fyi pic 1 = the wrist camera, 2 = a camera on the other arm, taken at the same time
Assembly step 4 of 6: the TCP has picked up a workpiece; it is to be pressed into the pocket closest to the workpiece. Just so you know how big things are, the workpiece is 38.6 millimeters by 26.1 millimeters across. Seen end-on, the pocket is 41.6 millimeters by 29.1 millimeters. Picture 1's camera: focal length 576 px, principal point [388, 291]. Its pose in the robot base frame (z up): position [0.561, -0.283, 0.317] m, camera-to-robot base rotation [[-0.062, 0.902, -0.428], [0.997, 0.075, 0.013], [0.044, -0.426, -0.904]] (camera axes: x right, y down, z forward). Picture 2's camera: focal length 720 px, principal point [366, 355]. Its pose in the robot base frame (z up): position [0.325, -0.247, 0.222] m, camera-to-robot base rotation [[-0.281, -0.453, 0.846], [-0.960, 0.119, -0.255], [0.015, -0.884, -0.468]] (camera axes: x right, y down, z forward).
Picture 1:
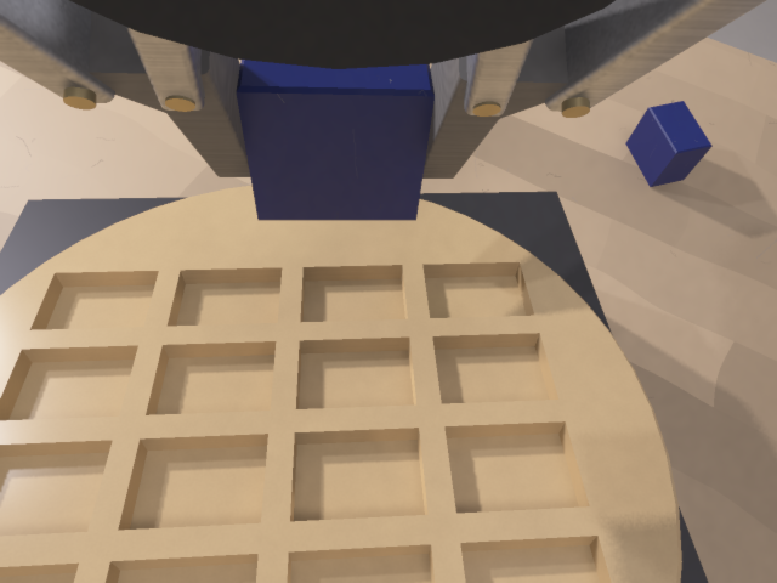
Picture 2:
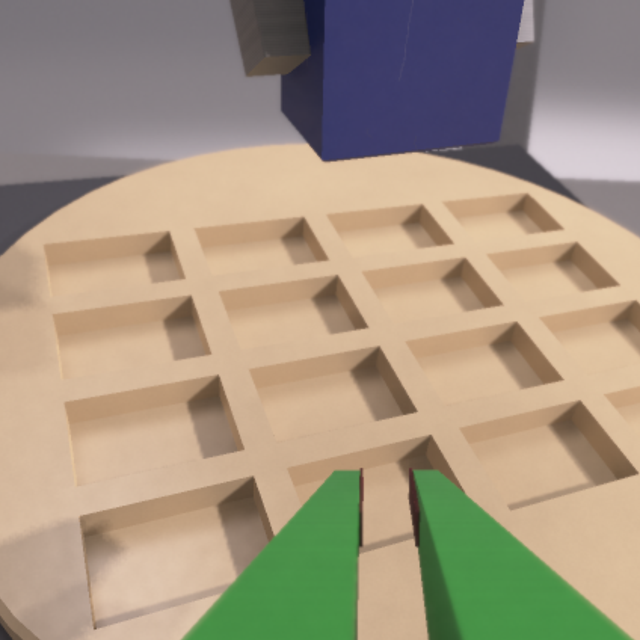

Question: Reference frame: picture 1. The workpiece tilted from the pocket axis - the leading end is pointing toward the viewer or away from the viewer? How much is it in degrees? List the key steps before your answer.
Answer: If it were straight, the workpiece would be seen about 51° from end-on
It's seen about 46° from end-on
Its back end leans 51 - 46 = 5° toward the viewer, so its leading end points away from the viewer
Answer: 5° away

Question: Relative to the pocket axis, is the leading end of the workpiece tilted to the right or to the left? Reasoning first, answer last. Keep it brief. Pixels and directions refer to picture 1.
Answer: Leading end at [337, 185]
30 mm back along its center line: [336, 83]
If it were straight, that would be at [332, 77]
The difference has a component of 4.0 px to the right
At about 4.6 px/mm, that's 4.0 / 4.6 = 0.9 mm
Its back end leans asin(0.9 / 30) = 2° that way, so its leading end points to the left
Answer: left

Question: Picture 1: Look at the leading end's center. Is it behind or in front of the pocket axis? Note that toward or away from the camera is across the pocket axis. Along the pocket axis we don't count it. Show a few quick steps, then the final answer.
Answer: Picture 1: leading end at [337, 185], pocket at [355, 371]
Picture 2: leading end at [387, 130], pocket at [332, 390]
Let g be the gap along the axis, d the offset away from picture 1's camera, and s the offset to the right in picture 1
s ≈ -3.3 mm
In picture 1 it looks 47.8 mm out along the axis: 0.54 g + 0.84 d + 0.01 s = 47.8
In picture 2 it looks 55.7 mm out along the axis: 0.7 g - 0.64 d - 0.31 s = 55.7
Solving: g = 82.0 mm, d = 4.2 mm
Answer: behind

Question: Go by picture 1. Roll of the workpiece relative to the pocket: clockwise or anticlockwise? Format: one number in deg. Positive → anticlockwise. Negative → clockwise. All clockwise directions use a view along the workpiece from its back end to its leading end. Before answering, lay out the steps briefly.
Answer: Across its leading end, its midline runs from [265, 185] to [408, 186]
Matched to the pocket, that would run from [265, 185] to [408, 186]
So it's rolled about 0°
Answer: 0

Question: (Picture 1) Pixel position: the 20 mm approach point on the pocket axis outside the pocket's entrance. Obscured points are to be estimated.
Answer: [354, 338]

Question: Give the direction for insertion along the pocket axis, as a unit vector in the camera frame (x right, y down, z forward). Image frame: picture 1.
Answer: [-0.03, 0.65, 0.76]

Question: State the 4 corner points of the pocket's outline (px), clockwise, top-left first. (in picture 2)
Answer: [248, 369], [379, 345], [418, 412], [277, 442]

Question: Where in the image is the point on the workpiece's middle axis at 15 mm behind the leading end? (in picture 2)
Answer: [393, 55]

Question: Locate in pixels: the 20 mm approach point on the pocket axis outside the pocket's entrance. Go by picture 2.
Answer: [338, 338]

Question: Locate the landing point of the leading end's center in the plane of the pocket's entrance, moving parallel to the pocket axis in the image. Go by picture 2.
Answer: [348, 398]

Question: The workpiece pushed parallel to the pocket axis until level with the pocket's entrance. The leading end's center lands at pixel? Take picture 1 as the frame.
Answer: [346, 362]

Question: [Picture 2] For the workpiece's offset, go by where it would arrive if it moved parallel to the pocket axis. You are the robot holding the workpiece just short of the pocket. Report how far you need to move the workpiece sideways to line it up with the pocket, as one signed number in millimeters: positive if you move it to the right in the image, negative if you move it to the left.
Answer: -4.9 mm

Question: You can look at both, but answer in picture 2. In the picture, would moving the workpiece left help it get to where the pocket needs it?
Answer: Yes
